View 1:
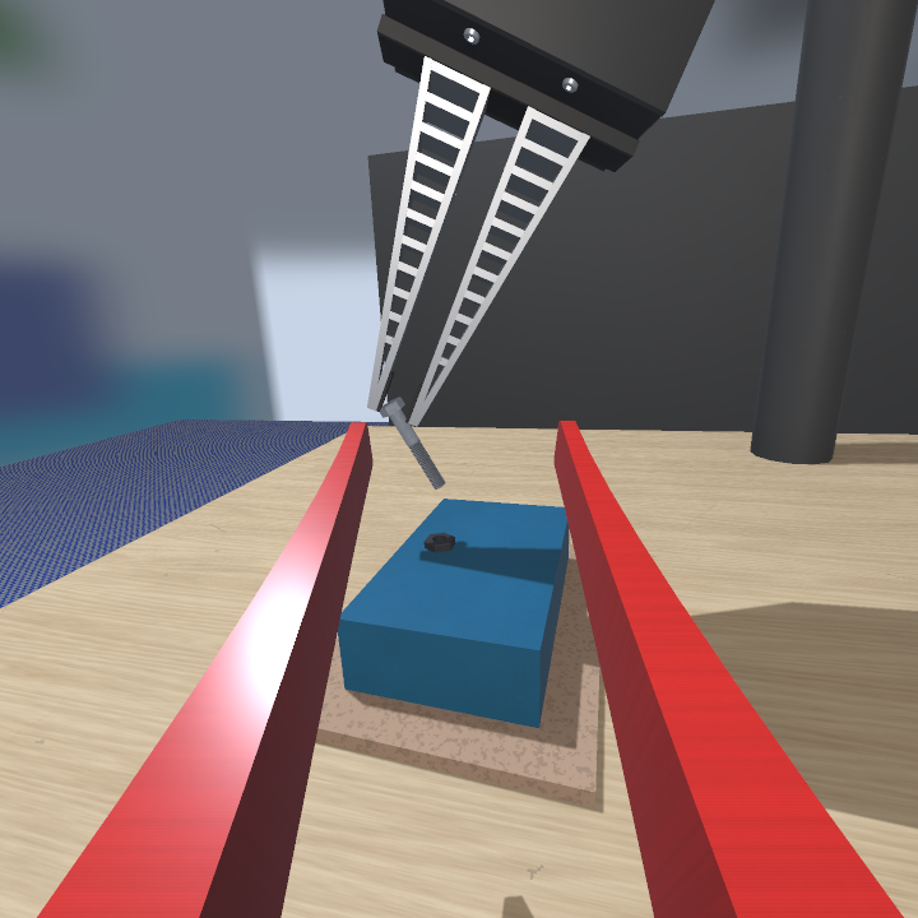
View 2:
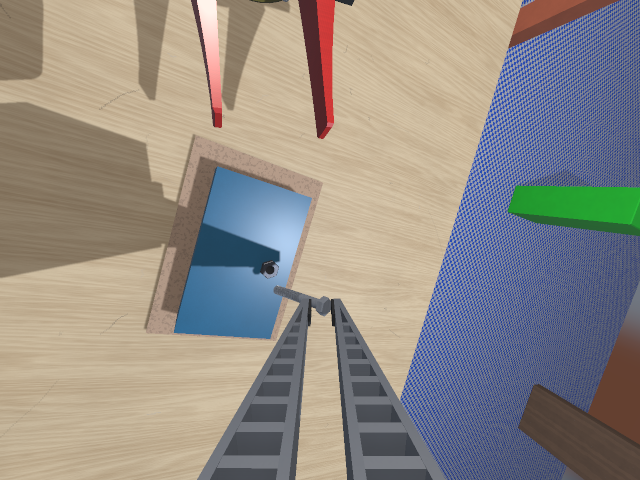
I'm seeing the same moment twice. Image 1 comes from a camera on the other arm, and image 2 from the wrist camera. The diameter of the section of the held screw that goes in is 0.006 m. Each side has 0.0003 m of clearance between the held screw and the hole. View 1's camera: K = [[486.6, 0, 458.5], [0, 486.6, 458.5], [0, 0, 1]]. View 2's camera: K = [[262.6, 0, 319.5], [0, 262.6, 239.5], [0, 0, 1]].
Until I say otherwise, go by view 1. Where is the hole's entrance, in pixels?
[439, 538]

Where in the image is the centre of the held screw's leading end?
[440, 485]

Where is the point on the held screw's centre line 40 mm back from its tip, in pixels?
[391, 407]

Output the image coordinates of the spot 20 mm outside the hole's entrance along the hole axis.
[437, 495]

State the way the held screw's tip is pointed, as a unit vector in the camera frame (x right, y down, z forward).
[0.49, 0.83, 0.28]

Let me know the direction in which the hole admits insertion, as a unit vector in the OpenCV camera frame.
[0.04, 0.96, 0.28]

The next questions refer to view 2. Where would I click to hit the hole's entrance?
[270, 270]

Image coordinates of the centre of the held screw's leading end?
[276, 289]

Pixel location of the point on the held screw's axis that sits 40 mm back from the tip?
[324, 306]

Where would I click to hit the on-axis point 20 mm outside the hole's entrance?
[277, 279]

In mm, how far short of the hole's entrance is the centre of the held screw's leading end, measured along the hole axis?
22.1 mm

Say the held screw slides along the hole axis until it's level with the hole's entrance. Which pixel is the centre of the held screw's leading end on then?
[268, 278]

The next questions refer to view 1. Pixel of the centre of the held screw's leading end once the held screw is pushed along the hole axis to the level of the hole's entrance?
[442, 532]

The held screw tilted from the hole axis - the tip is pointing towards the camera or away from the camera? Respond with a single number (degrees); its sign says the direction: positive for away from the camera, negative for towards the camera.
0.5

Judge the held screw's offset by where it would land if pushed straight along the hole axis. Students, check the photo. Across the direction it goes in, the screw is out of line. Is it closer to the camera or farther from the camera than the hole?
Farther

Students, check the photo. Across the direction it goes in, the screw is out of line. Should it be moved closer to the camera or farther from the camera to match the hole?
Closer

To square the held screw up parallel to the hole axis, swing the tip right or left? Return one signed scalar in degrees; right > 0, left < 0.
-27.2

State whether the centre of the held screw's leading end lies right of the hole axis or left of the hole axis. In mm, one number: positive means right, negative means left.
1.4
